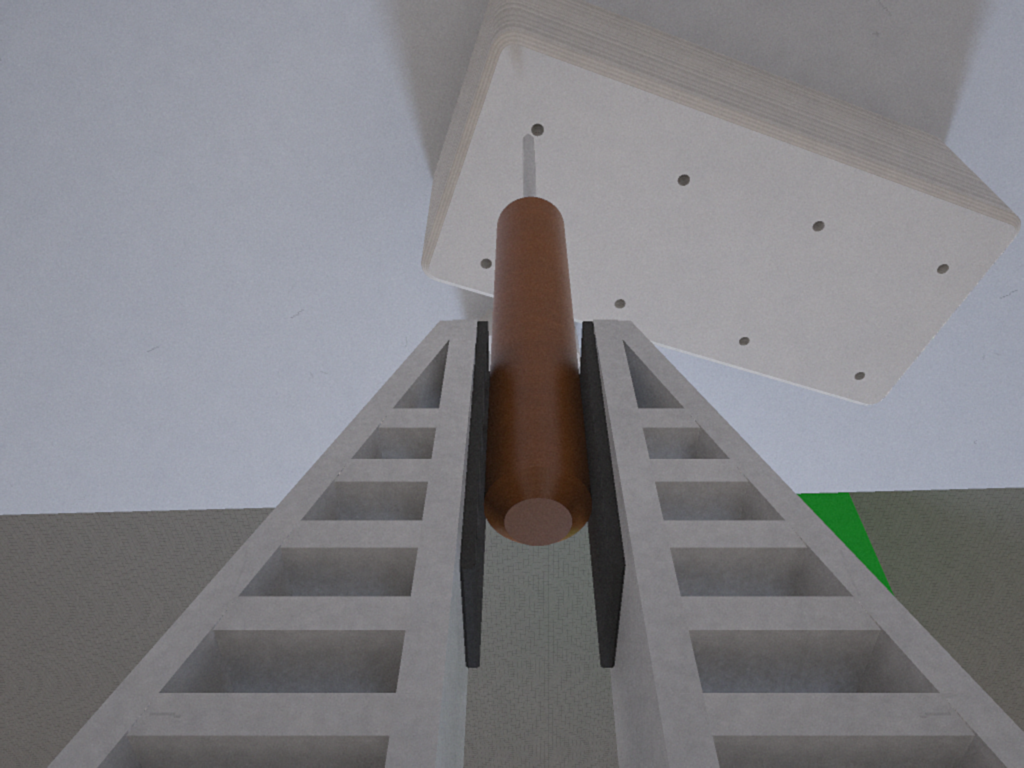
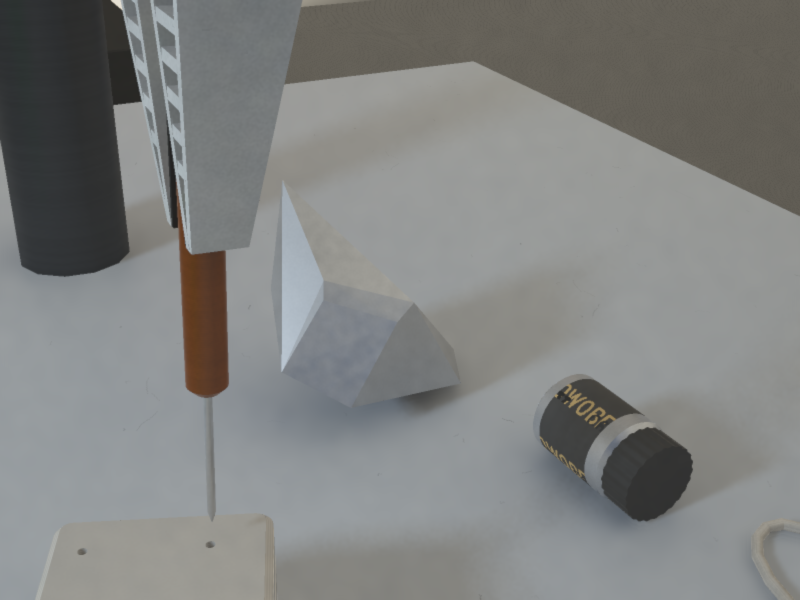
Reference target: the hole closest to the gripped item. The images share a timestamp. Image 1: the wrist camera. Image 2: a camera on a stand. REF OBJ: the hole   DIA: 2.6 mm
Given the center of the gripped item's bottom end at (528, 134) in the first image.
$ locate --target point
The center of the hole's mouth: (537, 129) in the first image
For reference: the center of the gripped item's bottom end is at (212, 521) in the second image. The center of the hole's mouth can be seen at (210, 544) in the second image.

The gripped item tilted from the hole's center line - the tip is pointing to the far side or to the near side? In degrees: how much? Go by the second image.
1° to the near side
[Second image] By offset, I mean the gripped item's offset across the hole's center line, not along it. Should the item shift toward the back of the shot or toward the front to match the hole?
Toward the front
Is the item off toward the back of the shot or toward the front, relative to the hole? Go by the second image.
Toward the back
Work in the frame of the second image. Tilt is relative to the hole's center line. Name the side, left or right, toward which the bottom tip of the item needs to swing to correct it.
right
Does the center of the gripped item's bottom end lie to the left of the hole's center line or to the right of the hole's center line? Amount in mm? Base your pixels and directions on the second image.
1 mm right
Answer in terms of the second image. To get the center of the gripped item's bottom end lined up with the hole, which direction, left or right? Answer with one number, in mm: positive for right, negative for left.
-1
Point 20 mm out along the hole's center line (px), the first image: (541, 174)
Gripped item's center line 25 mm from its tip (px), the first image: (529, 187)
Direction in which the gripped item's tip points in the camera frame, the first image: [0.00, -0.59, 0.81]
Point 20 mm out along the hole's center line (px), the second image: (204, 481)
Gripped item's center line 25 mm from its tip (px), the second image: (209, 438)
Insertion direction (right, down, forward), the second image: [-0.01, 0.89, 0.46]
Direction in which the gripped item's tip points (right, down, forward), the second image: [-0.05, 0.90, 0.43]
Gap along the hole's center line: 5 mm
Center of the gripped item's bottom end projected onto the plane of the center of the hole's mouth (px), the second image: (213, 538)
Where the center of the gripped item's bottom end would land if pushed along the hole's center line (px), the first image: (527, 123)
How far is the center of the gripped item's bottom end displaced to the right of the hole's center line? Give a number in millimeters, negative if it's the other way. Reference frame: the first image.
-2
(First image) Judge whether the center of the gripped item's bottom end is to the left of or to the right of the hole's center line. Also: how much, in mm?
2 mm left
